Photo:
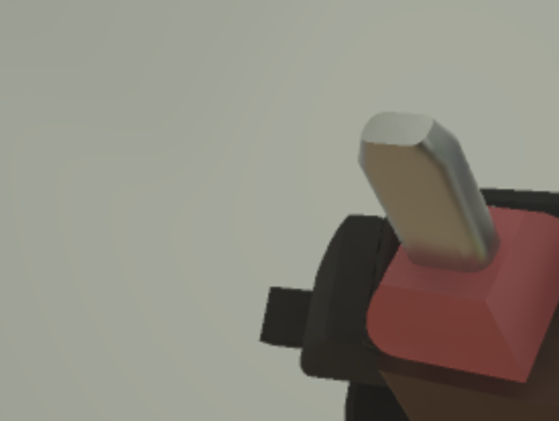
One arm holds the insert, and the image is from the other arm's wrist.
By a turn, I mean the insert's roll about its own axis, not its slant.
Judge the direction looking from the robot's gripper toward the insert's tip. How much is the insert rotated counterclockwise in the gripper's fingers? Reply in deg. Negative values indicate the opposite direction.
7
